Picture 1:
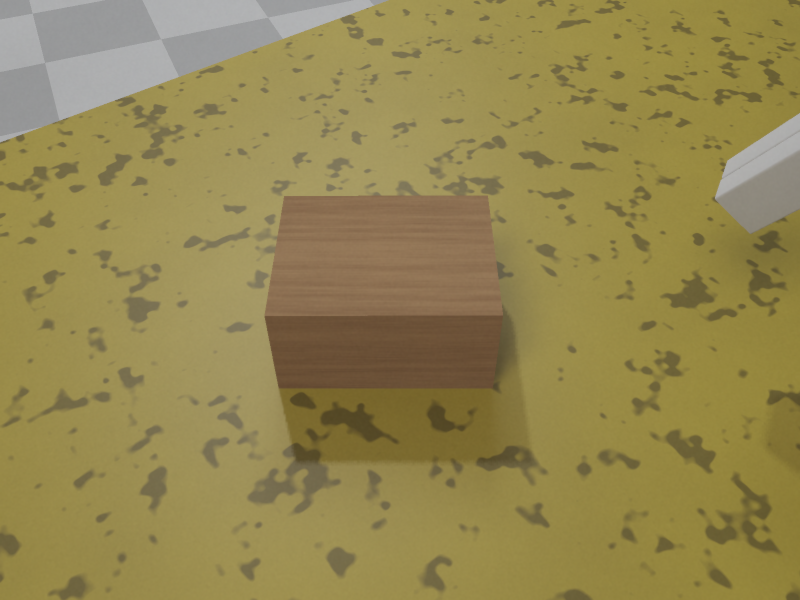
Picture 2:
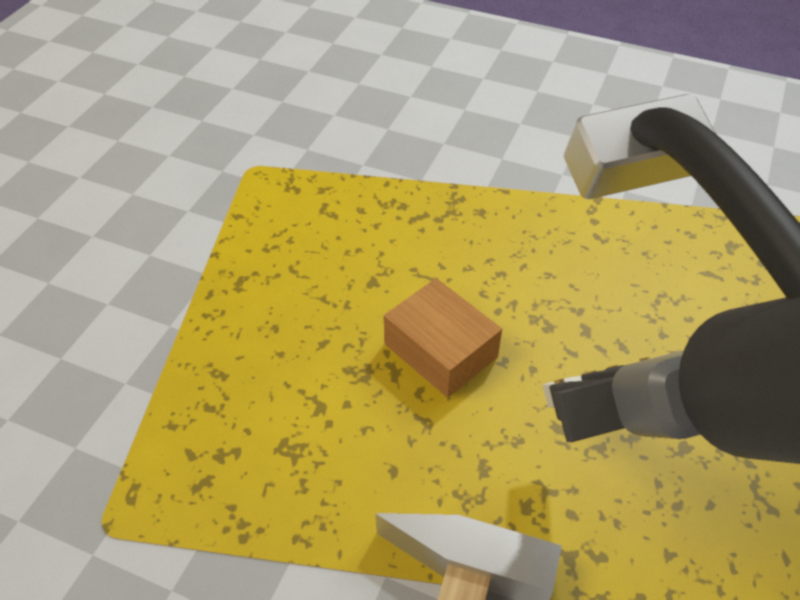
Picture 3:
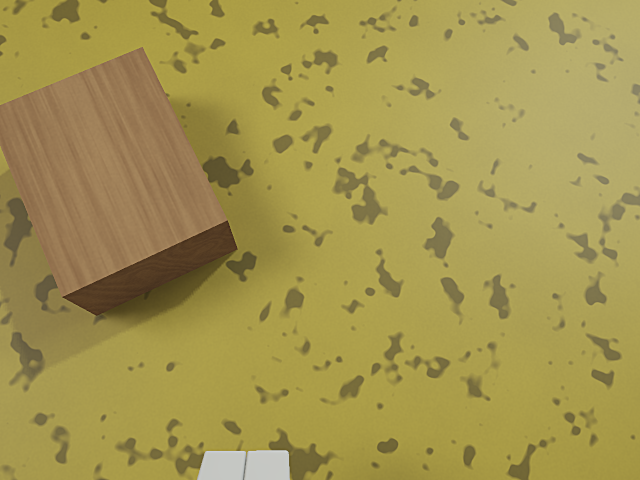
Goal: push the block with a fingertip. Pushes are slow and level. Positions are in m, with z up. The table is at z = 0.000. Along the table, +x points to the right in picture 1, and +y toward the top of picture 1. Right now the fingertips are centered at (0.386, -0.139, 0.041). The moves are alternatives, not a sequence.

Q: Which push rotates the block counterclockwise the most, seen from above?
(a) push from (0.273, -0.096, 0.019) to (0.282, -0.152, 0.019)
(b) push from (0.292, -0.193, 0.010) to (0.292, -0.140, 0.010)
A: (a)

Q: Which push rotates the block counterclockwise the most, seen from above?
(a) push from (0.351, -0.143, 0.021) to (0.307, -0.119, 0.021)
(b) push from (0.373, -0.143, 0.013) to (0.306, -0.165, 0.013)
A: (a)

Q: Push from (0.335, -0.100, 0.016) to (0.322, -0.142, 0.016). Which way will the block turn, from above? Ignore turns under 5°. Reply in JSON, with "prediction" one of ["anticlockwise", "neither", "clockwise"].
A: {"prediction": "clockwise"}

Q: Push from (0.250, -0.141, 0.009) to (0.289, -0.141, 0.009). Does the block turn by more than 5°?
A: No

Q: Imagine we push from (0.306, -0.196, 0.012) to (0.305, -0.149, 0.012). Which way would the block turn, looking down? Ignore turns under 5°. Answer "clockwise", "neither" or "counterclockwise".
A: neither

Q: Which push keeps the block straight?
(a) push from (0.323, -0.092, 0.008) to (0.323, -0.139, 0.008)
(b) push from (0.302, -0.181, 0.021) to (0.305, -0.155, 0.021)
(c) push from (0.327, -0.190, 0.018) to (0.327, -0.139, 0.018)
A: (b)

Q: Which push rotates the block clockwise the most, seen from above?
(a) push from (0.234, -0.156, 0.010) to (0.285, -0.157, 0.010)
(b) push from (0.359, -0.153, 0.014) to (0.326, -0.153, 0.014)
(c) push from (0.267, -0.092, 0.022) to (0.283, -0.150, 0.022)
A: (b)

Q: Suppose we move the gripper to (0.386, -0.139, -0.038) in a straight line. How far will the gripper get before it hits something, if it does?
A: About 0.039 m

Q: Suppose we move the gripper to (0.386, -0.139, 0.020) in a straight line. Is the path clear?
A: Yes

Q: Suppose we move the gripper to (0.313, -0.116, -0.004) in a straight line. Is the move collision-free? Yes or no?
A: No

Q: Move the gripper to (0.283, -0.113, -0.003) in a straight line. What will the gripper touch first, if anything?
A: The block
